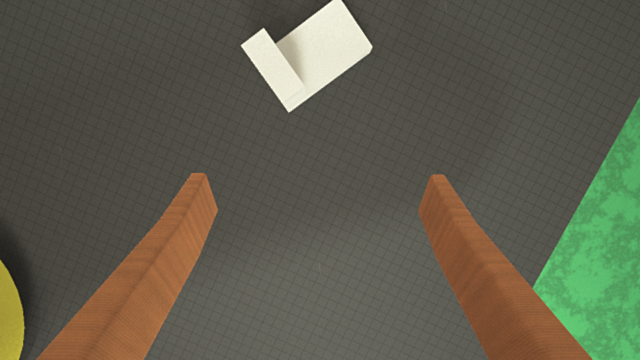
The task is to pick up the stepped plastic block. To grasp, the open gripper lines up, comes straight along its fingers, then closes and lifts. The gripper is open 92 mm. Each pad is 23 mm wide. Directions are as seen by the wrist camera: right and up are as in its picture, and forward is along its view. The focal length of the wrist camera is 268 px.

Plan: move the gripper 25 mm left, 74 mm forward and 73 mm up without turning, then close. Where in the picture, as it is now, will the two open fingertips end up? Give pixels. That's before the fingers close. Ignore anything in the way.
[218, 85] and [348, 86]

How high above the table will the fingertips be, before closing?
23 mm

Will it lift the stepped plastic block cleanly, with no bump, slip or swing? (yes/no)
yes

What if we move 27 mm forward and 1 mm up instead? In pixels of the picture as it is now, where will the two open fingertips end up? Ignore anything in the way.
[232, 189] and [404, 190]

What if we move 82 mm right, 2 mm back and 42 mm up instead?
[402, 95] and [616, 97]
